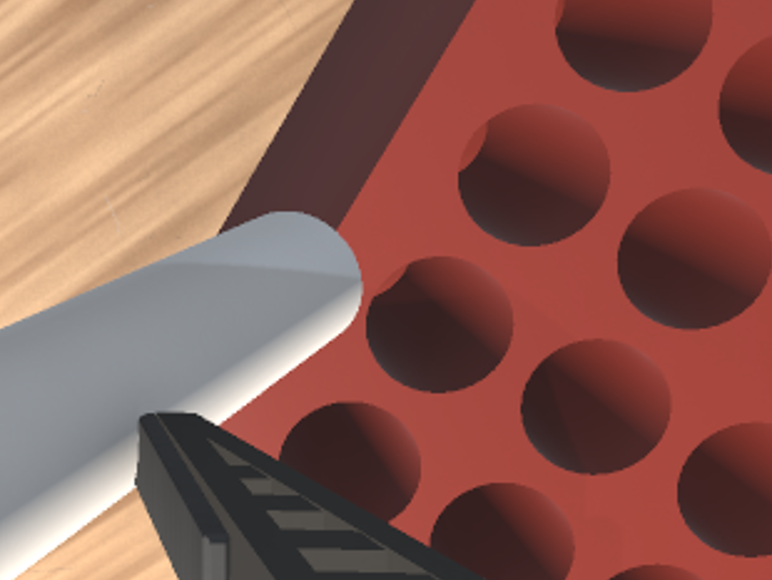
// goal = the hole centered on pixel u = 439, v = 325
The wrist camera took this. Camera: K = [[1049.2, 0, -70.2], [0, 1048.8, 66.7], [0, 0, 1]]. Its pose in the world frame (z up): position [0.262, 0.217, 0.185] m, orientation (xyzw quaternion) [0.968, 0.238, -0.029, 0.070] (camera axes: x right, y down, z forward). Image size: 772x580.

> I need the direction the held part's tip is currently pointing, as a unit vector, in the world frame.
[0.52, 0.24, -0.82]
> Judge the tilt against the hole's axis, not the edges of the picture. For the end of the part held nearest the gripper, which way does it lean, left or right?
left
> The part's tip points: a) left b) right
b
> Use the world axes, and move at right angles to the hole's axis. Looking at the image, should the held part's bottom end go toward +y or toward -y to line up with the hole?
+y
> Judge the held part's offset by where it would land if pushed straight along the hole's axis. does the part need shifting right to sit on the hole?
yes
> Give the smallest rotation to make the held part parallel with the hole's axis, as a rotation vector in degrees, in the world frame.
[-14, 32, 0]
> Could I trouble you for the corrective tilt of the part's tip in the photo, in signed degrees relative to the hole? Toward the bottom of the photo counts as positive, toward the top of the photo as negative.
-2°
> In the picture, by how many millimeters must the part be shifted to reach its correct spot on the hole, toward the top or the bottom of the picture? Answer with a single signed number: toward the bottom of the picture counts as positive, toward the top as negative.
+11.7 mm
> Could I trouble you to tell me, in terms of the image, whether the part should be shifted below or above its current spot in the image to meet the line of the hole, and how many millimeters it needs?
Below, 11.7 mm
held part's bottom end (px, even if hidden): [295, 276]
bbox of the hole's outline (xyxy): [366, 256, 513, 392]
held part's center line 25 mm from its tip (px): [226, 315]
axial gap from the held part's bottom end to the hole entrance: 12.3 mm
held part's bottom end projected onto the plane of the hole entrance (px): [276, 252]
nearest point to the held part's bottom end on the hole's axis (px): [470, 354]
